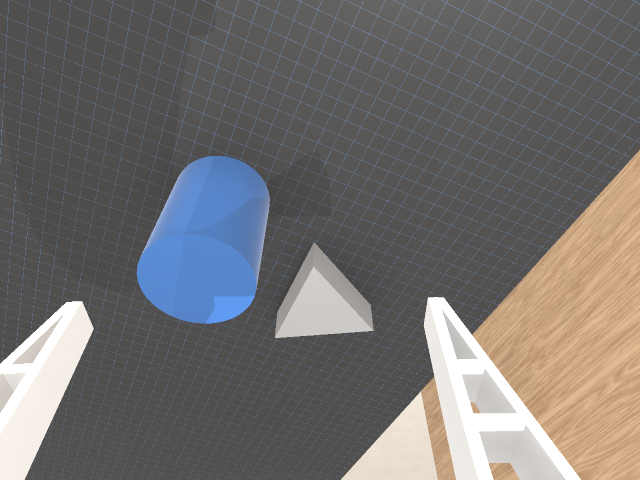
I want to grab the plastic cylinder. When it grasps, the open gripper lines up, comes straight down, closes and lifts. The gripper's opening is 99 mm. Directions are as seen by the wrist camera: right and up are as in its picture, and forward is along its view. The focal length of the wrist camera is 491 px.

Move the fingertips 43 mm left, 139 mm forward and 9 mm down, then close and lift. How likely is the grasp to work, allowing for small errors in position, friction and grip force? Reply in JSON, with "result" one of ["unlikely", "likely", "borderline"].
{"result": "unlikely"}

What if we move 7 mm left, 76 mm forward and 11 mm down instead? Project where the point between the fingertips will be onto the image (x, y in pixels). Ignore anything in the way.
(262, 311)

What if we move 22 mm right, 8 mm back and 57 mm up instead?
(332, 113)

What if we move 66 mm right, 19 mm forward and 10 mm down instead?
(461, 336)

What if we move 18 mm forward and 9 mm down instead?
(263, 332)

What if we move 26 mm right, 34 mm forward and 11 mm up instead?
(340, 267)

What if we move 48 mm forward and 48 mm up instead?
(272, 172)

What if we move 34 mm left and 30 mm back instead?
(91, 332)

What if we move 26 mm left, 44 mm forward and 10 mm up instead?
(201, 270)
